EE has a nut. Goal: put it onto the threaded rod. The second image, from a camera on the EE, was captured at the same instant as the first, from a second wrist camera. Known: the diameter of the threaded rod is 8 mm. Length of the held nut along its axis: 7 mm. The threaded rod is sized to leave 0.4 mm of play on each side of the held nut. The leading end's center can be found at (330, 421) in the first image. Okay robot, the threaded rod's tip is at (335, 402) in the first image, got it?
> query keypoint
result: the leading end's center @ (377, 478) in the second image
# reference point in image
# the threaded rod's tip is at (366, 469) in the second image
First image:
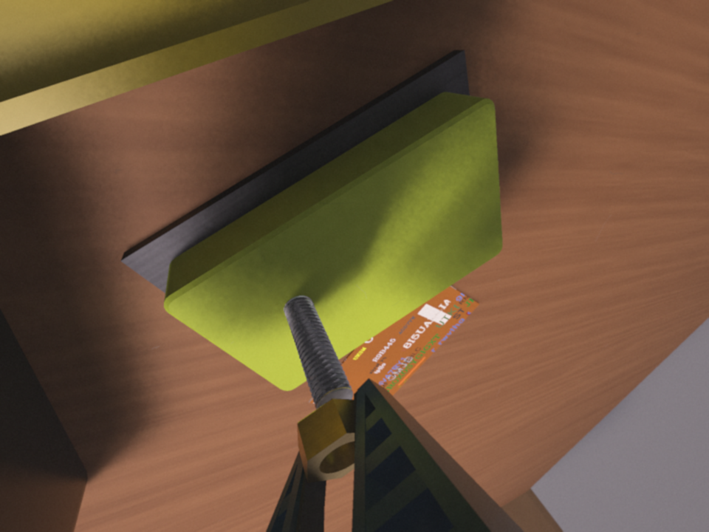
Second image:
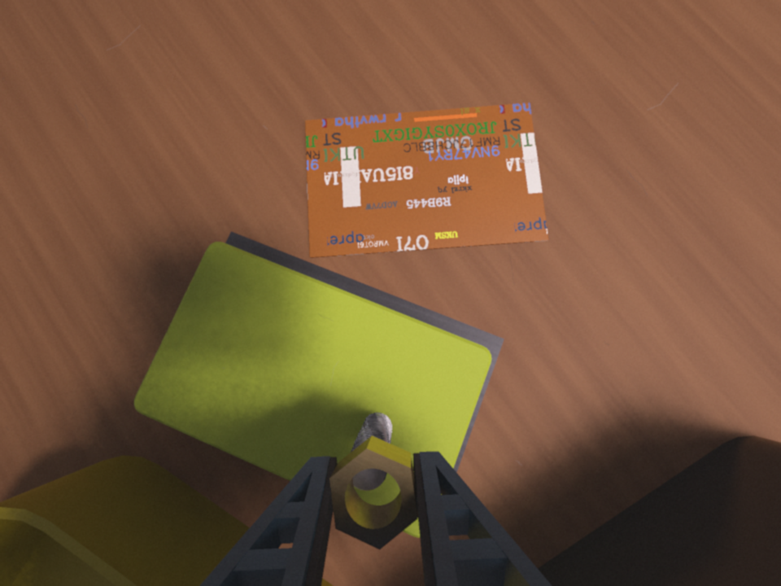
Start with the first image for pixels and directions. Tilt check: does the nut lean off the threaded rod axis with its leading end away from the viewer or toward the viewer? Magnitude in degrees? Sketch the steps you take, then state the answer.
If it were straight, the nut would be seen about 64° from end-on
It's seen about 62° from end-on
Its back end leans 64 - 62 = 2° toward the viewer, so its leading end points away from the viewer
Answer: 2° away
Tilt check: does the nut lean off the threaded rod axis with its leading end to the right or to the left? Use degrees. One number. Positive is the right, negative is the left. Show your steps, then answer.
Leading end at (330, 421)
10 mm back along its center line: (351, 476)
If it were straight, that would be at (350, 478)
The difference has a component of 0.7 px to the right
At about 6.39 px/mm, that's 0.7 / 6.39 = 0.1 mm
Its back end leans asin(0.1 / 10) = 1° that way, so its leading end points to the left
Answer: -1
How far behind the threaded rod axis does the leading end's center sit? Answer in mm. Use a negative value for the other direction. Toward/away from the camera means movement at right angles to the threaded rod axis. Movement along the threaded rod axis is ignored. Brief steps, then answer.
The first image: leading end at (330, 421), threaded rod at (335, 402)
The second image: leading end at (377, 478), threaded rod at (366, 469)
Let g be the gap along the axis, d the offset away from the first image's camera, and s the offset to the right in the first image
s ≈ -2.1 mm
In the first image it looks 2.7 mm out along the axis: 0.88 g + 0.47 d + 0.01 s = 2.7
In the second image it looks 1.0 mm out along the axis: 0.36 g - 0.86 d - 0.37 s = 1.0
Solving: g = 2.6 mm, d = 0.8 mm
Answer: 0.8
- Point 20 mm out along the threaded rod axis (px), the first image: (382, 523)
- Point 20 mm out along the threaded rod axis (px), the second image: (349, 533)
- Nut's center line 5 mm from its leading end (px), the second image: (374, 492)
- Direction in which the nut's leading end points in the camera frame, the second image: [0.06, 0.11, 0.99]
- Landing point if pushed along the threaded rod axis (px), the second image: (378, 472)
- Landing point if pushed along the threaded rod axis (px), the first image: (326, 409)
